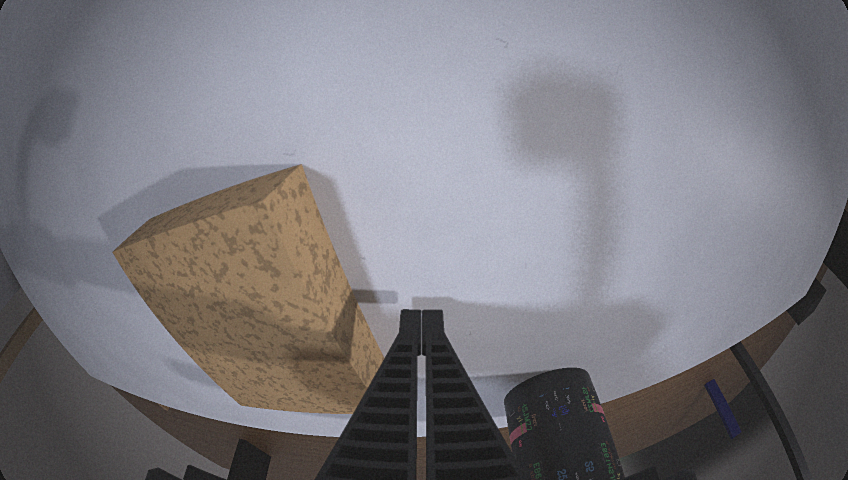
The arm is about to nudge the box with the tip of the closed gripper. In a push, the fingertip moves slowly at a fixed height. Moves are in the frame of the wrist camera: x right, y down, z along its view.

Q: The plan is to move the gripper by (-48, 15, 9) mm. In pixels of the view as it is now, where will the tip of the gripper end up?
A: (319, 337)

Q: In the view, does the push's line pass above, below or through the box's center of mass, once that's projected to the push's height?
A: Below it

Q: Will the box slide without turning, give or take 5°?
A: No
